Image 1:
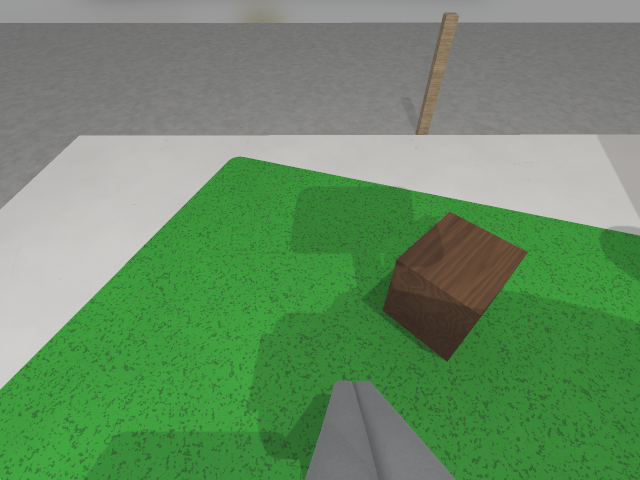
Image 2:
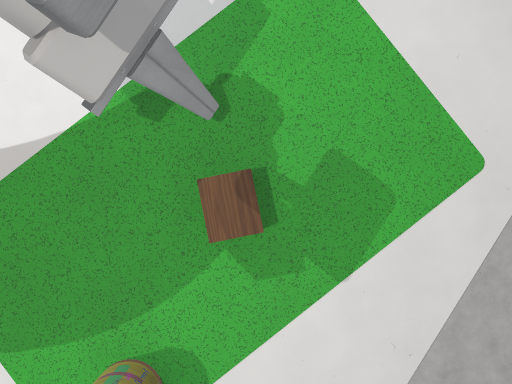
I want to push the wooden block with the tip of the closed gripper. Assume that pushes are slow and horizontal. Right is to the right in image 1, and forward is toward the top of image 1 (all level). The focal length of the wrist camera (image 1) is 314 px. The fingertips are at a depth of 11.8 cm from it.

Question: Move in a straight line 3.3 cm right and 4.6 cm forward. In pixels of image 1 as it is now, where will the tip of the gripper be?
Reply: [414, 288]

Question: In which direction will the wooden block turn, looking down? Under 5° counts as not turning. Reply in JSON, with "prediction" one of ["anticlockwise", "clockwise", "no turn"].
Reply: {"prediction": "clockwise"}

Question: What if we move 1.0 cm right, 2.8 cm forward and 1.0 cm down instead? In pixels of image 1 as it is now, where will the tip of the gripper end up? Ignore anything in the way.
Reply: [367, 333]

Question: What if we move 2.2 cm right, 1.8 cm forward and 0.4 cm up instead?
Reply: [403, 340]

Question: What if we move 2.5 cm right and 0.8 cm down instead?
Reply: [415, 397]

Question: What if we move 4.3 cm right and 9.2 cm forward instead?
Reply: [415, 222]

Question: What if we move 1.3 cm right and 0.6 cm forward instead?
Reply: [384, 373]
